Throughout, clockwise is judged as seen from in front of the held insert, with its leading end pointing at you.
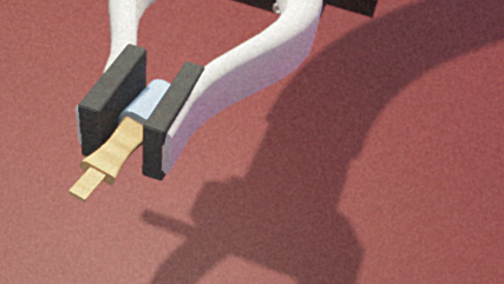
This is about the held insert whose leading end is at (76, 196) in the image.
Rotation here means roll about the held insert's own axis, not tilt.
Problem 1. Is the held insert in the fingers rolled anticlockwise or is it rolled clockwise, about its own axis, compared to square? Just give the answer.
Clockwise
